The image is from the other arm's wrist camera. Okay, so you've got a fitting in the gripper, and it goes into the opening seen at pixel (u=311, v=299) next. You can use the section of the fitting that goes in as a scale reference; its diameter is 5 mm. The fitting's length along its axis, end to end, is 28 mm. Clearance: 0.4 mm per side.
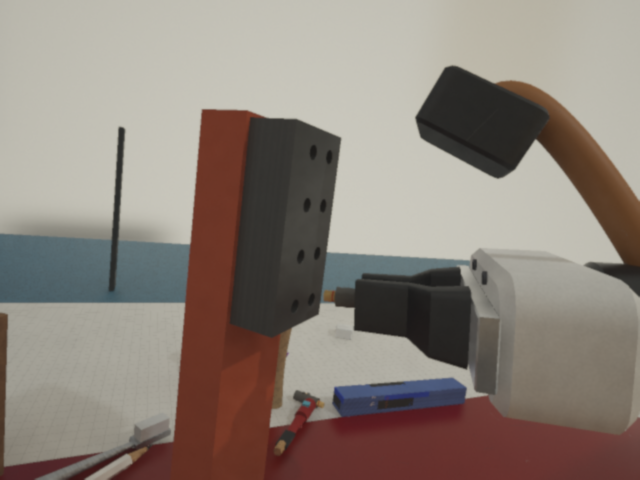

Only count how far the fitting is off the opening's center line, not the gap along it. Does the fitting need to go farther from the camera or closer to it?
Closer to the camera, by 5.4 mm.
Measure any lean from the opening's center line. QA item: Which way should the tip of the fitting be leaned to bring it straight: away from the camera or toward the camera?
The tip should be leaned 9° away from the camera.
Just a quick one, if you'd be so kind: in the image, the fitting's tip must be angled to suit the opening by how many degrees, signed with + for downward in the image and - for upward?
-9°
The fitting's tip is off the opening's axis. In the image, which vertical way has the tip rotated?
Down
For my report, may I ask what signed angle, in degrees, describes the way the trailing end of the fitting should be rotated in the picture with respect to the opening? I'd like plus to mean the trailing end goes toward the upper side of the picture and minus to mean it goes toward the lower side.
-9°
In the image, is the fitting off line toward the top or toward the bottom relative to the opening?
Toward the top
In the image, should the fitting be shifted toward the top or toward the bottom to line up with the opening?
Toward the bottom
